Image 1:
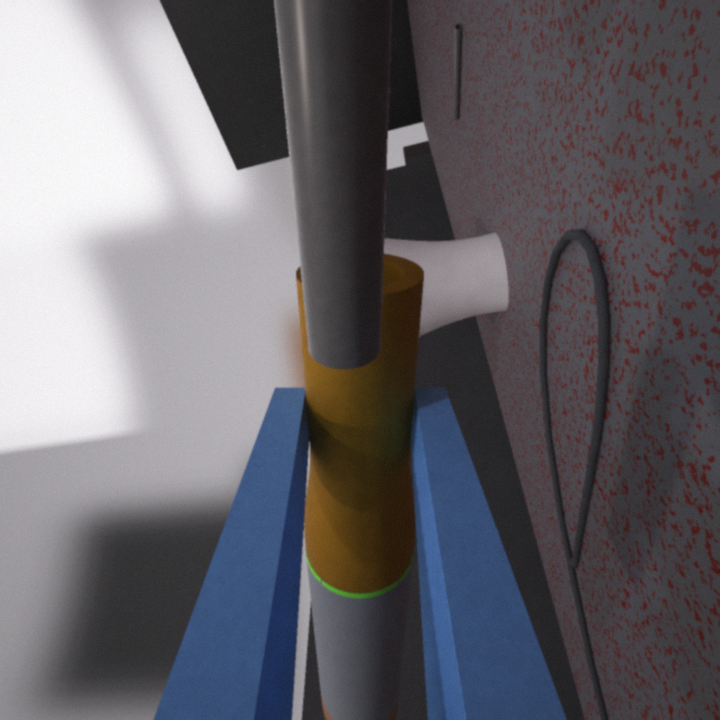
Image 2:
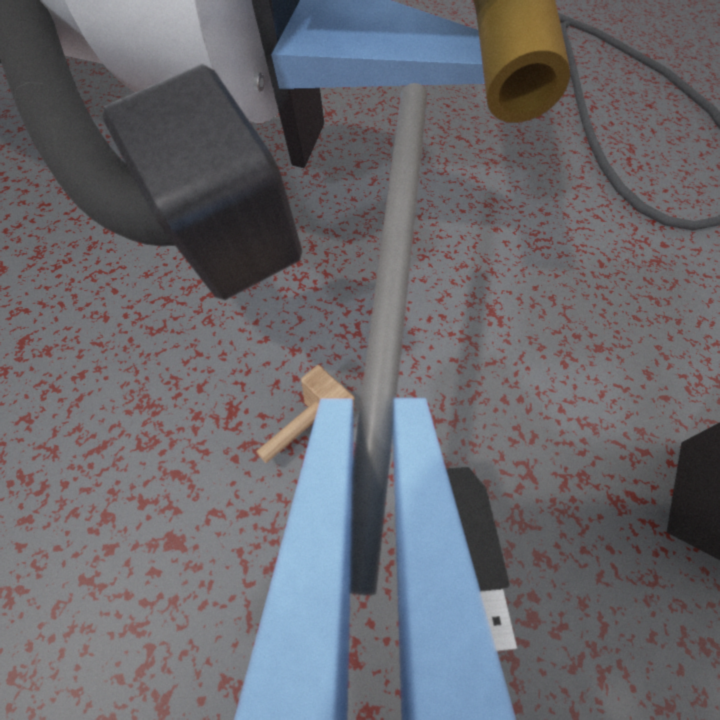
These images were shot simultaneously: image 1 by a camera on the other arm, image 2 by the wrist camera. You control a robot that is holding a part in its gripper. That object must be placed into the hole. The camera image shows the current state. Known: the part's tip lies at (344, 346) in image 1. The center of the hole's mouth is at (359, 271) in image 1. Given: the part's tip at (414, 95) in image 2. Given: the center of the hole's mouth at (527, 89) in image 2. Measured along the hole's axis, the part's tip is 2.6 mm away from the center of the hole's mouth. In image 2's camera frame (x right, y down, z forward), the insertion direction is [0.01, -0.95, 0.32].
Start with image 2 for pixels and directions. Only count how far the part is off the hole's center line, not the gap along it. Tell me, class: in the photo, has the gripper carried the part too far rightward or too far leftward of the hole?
It has carried it too far leftward.
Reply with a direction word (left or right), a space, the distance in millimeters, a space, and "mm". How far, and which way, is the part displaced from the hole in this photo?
left 24.7 mm
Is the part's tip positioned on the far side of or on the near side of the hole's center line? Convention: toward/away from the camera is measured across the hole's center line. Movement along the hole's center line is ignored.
Near side
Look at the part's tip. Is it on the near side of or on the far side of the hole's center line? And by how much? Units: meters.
0.0091 m to the near side
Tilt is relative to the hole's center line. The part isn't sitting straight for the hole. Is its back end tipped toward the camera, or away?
Toward
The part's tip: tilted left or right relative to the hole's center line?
Right
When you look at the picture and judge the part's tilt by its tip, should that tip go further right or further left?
The tip should go further left.
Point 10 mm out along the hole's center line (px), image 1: (359, 196)
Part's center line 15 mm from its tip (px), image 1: (338, 155)
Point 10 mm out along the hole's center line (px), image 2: (532, 123)
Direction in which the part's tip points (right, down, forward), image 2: [0.13, -0.94, 0.32]
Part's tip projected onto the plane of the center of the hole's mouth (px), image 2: (413, 87)
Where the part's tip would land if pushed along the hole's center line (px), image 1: (345, 372)
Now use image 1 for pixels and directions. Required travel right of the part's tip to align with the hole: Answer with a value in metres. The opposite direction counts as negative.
0.0017
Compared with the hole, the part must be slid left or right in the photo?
Right
